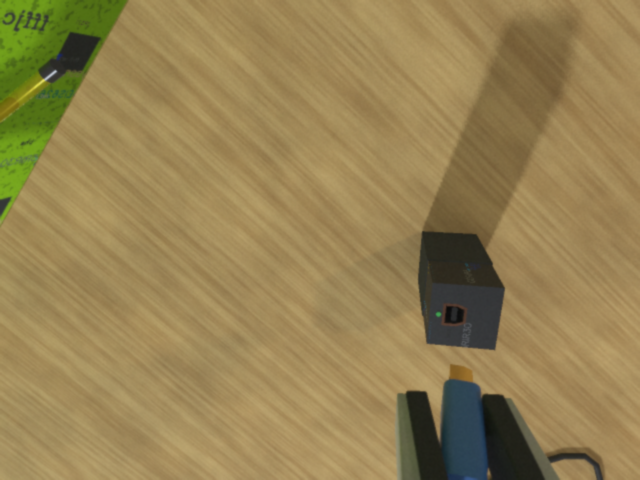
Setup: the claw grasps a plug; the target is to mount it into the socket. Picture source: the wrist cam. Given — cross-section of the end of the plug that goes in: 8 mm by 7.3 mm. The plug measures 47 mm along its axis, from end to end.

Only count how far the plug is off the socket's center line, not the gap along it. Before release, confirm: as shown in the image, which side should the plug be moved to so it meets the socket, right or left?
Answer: Right
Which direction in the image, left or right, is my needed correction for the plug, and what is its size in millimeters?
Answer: Right, 3 mm
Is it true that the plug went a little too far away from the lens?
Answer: No
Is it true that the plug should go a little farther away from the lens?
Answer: Yes
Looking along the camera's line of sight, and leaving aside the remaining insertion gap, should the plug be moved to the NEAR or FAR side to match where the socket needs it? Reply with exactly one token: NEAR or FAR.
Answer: FAR
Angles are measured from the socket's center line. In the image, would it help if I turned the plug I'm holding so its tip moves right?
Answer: No
